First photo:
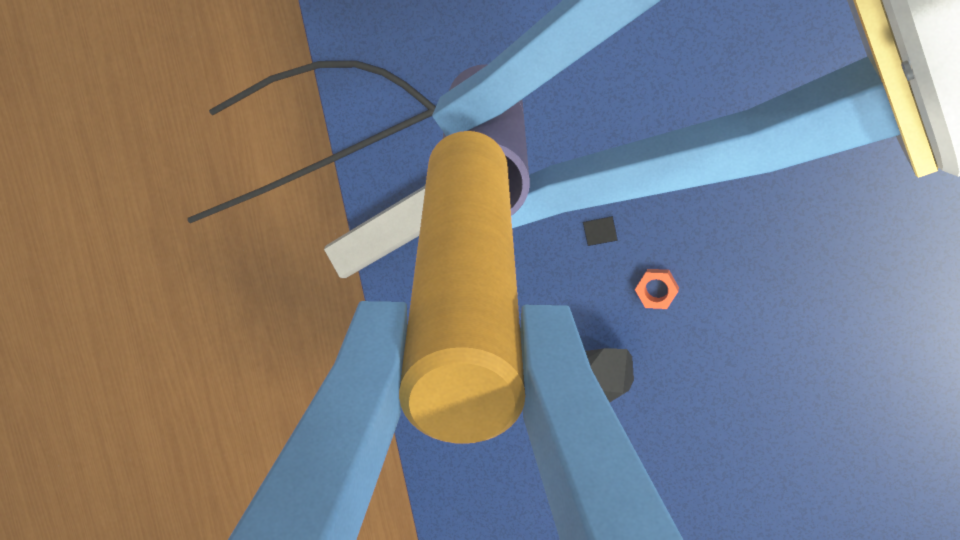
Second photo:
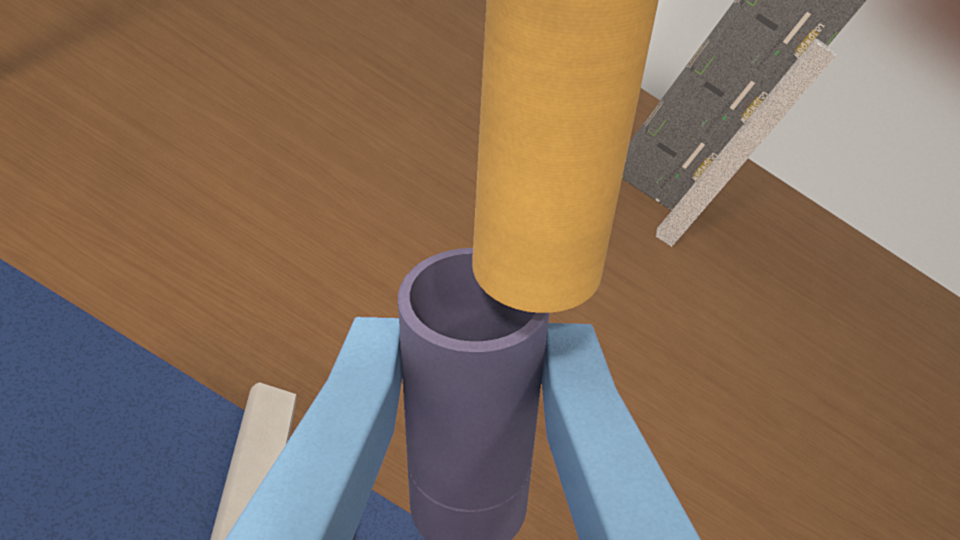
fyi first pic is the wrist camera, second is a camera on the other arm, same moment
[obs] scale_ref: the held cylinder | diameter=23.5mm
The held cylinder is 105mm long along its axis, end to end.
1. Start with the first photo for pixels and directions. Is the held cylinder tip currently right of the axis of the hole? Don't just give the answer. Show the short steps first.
Tip at [467, 165], hole at [483, 185]
Gap along the axis ≈ 6.9 mm
Pushed straight in, it lands at [468, 155]
Its miss has a component of 16.2 px left
Scale that way ≈ 3.23 px/mm
Offset = 16.2 / 3.23 = 5.0 mm
So: No
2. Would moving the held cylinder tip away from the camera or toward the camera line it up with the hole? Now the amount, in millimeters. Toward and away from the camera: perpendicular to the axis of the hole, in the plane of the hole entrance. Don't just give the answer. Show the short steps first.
The first photo: tip at [467, 165], hole at [483, 185]
The second photo: tip at [535, 274], hole at [474, 294]
Let g be the gap along the axis, d the offset away from the first photo's camera, and s the offset to the right in the first photo
s ≈ -5.0 mm
In the first photo it looks -5.8 mm out along the axis: 0.47 g + 0.88 d + 0.02 s = -5.8
In the second photo it looks 4.0 mm out along the axis: 0.74 g + 0.38 d - 0.56 s = 4.0
Solving: g = 6.8 mm, d = -10.1 mm
So: Away, 10.1 mm
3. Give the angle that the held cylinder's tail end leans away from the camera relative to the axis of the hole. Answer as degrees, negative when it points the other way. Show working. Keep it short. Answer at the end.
If it were straight, the held cylinder would be seen about 27° from end-on
It's seen about 24° from end-on
Its tail end leans 27 - 24 = 3° toward the camera, so its tip points away from the camera
So: -3
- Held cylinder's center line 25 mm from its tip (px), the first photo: [466, 203]
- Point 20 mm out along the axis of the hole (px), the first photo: [482, 217]
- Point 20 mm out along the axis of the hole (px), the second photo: [476, 209]
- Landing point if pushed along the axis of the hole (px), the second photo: [533, 301]
